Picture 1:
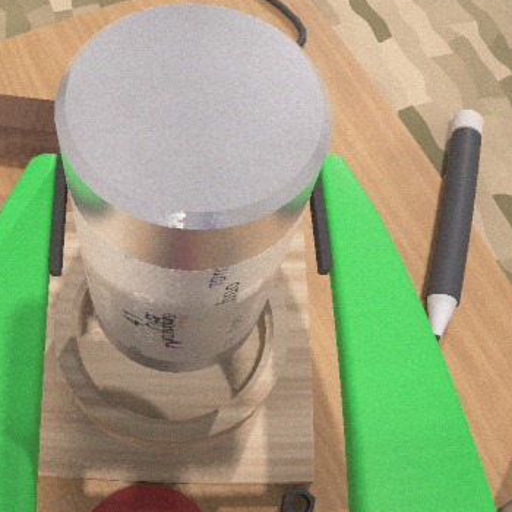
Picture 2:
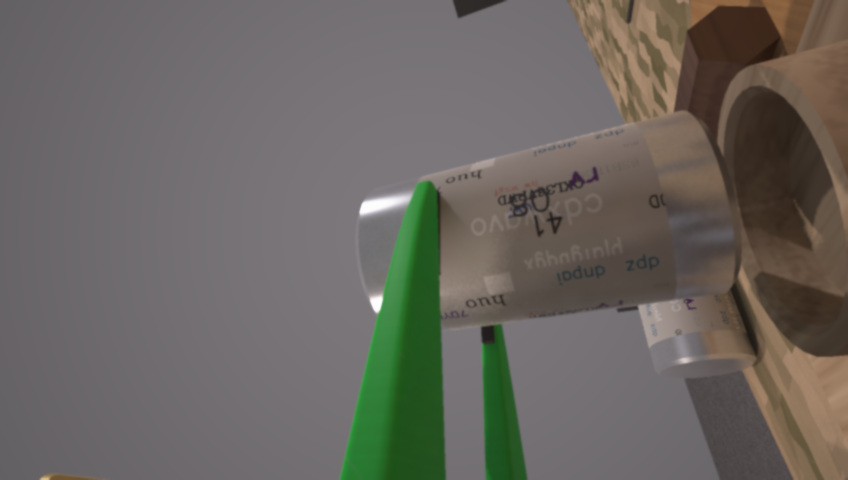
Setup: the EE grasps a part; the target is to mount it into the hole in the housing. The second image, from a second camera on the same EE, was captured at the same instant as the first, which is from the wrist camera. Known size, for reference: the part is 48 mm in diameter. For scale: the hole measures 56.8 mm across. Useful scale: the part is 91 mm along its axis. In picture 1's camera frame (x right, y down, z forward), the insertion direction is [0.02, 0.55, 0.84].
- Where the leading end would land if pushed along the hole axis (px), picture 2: (762, 189)
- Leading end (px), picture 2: (706, 200)
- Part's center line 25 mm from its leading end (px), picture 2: (604, 220)
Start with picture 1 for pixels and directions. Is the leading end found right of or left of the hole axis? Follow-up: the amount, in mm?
0.6 mm right
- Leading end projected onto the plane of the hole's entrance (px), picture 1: (175, 307)
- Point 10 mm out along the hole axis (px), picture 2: (724, 218)
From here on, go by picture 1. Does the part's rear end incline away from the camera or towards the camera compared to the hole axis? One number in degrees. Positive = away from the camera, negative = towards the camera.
0
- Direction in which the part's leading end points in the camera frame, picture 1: [0.02, 0.55, 0.84]
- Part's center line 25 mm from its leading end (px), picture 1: (180, 256)
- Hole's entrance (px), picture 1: (171, 325)
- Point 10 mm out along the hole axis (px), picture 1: (172, 313)
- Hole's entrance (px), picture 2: (770, 210)
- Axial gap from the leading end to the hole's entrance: 12.4 mm
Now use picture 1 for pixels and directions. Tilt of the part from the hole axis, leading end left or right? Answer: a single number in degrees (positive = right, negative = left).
0
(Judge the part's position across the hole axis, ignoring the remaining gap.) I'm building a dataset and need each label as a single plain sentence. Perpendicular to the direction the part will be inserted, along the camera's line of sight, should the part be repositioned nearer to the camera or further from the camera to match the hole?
It should be repositioned nearer to the camera.
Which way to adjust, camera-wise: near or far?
Near.
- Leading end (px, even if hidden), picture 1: (177, 292)
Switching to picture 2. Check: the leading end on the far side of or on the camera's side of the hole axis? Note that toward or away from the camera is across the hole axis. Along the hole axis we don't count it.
Far side
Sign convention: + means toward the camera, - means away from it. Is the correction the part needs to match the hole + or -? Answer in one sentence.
The correction is +.
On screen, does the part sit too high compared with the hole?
Yes
